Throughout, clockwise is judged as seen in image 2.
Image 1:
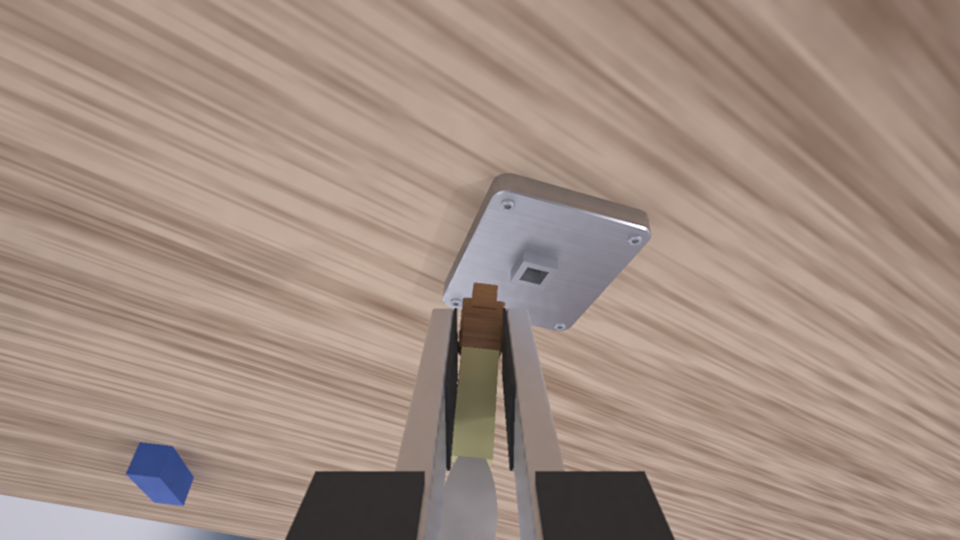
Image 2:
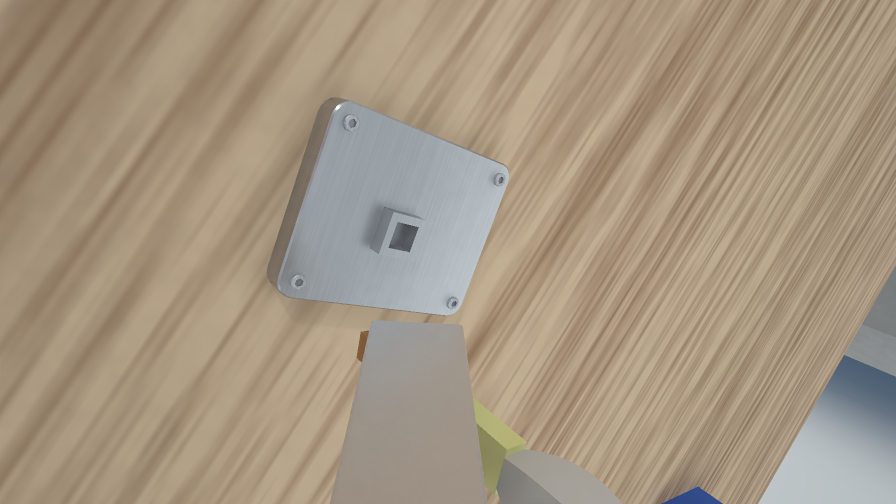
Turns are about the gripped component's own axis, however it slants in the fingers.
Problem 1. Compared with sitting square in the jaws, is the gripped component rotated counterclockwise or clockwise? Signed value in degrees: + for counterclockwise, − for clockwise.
-6
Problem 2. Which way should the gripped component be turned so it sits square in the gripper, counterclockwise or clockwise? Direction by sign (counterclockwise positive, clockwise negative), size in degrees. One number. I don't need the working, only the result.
6
